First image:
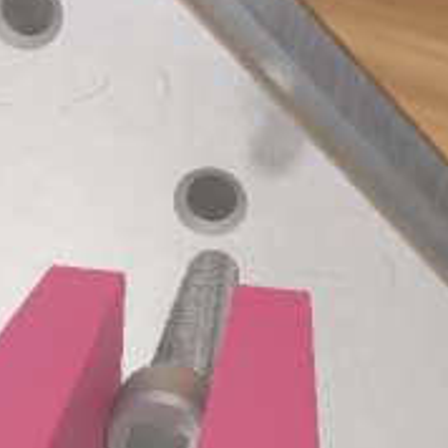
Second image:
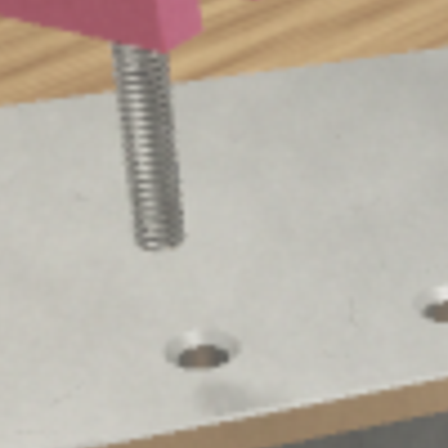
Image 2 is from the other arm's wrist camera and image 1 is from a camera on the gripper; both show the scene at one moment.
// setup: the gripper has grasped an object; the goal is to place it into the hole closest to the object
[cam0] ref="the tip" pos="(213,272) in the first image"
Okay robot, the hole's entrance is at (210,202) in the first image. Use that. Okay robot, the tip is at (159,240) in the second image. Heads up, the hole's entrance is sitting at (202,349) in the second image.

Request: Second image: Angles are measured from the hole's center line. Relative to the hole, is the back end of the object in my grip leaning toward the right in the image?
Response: Yes
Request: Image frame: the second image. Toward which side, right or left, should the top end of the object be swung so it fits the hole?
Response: left
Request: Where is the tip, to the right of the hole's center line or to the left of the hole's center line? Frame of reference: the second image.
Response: left
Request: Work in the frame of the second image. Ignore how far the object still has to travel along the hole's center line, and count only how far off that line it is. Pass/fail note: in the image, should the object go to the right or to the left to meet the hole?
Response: To the right
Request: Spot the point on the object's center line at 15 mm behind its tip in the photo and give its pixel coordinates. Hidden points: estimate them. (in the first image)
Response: (189,348)
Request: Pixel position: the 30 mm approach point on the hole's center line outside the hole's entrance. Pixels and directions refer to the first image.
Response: (162,347)
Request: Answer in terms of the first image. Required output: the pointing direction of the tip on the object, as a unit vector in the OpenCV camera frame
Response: [0.06, -0.30, 0.95]
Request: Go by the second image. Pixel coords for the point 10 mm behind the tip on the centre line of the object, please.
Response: (148,139)
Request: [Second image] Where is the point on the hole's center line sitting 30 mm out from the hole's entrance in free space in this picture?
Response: (163,51)
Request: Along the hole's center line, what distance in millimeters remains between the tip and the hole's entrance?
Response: 12.4 mm
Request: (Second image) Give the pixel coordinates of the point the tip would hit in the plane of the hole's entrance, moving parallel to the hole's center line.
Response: (175,354)
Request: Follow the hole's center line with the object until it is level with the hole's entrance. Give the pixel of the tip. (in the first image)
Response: (228,220)
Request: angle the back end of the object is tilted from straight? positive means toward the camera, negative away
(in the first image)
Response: +2°
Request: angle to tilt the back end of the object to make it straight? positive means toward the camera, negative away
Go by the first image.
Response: -2°
